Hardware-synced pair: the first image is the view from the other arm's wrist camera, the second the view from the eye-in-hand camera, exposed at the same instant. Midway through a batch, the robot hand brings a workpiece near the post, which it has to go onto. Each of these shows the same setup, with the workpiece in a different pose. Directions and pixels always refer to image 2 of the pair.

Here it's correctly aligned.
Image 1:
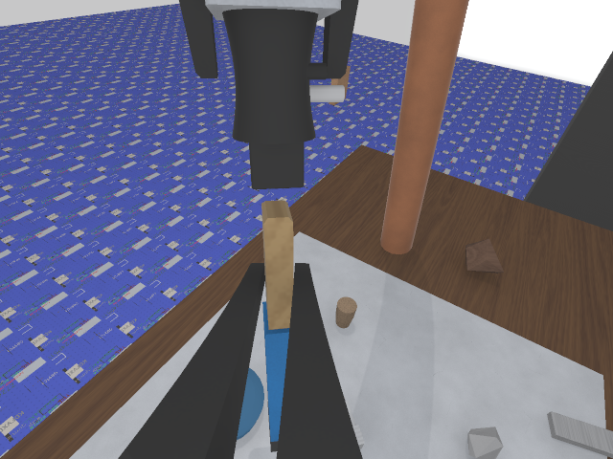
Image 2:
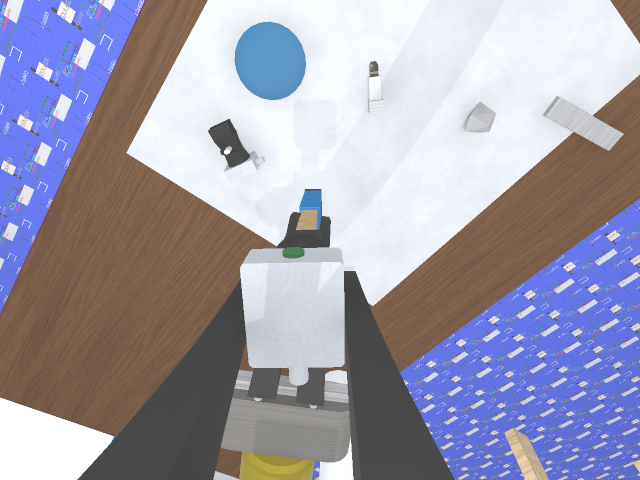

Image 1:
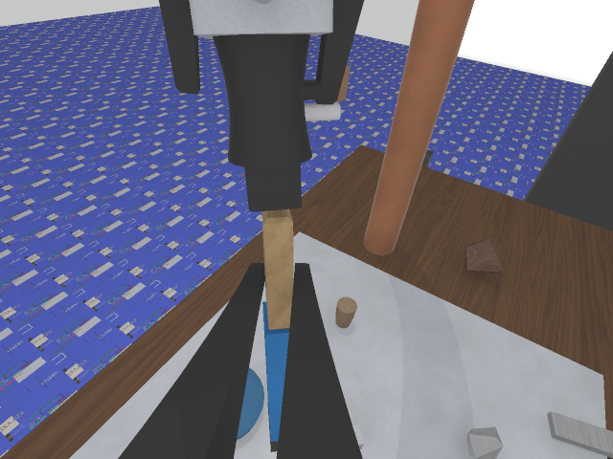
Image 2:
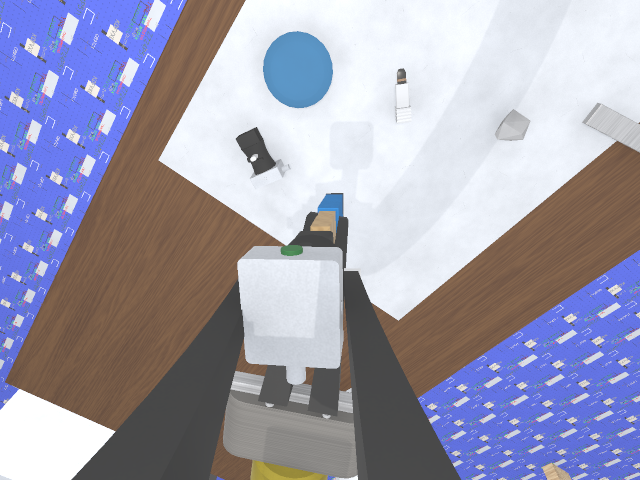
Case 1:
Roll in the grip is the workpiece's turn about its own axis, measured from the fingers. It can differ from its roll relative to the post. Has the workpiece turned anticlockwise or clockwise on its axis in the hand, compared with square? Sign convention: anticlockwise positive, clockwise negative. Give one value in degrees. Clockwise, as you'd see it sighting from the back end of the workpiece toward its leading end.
0
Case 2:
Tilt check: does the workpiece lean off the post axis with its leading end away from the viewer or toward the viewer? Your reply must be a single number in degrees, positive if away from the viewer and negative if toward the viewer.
-2
